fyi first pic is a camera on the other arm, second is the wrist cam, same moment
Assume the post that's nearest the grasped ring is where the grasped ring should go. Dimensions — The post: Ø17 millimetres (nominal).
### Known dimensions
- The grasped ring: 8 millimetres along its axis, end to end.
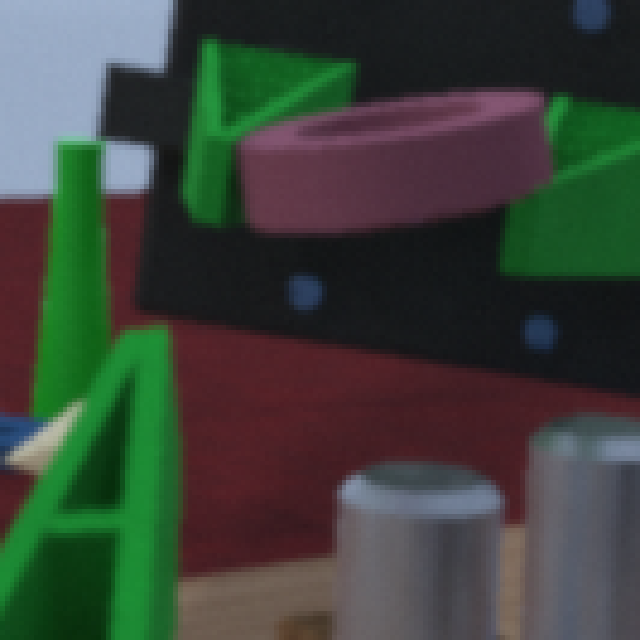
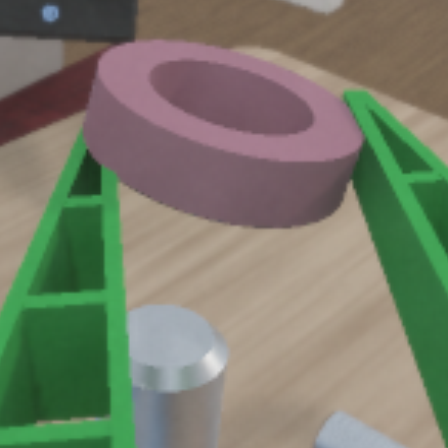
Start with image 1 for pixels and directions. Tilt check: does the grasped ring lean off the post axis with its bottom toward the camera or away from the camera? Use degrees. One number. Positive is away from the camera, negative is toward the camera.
2
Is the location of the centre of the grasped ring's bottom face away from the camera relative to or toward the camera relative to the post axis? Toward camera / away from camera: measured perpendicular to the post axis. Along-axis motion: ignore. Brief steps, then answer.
Image 1: bottom at (401, 200), post at (422, 476)
Image 2: bottom at (213, 158), post at (164, 334)
Let g be the gap along the axis, d the offset away from image 1's camera, and s the offset to the right in image 1
s ≈ -3.4 mm
In image 1 it looks 27.8 mm out along the axis: 0.97 g + 0.23 d = 27.8
In image 2 it looks 20.7 mm out along the axis: 0.78 g - 0.61 d - 0.14 s = 20.7
Solving: g = 28.0 mm, d = 2.7 mm
Final answer: Away
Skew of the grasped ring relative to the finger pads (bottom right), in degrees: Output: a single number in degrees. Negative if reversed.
16
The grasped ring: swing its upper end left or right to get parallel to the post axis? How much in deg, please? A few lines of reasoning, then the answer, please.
Bottom at (401, 200)
10 mm back along its center line: (387, 103)
If it were straight, that would be at (405, 102)
The difference has a component of 18.3 px left
At about 9.86 px/mm, that's 18.3 / 9.86 = 1.9 mm
Its upper end leans asin(1.9 / 10) = 11° that way, so its bottom points right
Final answer: Right, 11°
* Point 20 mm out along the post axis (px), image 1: (431, 283)
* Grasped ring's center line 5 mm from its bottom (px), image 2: (224, 121)
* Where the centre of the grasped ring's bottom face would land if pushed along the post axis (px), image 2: (194, 346)
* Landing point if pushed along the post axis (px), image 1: (389, 469)
